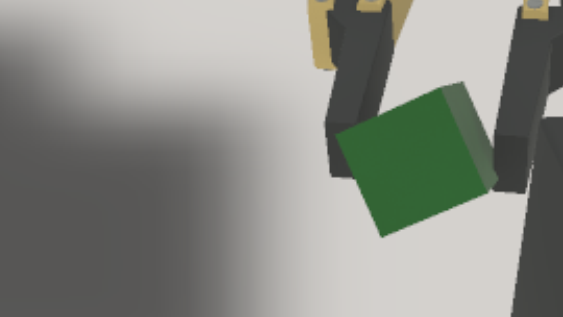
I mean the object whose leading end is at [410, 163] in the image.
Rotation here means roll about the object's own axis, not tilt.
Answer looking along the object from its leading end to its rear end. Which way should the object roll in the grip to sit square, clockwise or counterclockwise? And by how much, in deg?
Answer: Clockwise, 29°
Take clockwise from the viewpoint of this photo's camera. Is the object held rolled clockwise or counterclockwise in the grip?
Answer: Counterclockwise
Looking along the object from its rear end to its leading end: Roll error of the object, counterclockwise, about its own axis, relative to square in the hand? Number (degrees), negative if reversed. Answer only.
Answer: -29
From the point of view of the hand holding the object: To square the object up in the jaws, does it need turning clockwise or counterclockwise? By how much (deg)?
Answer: Counterclockwise, 29°
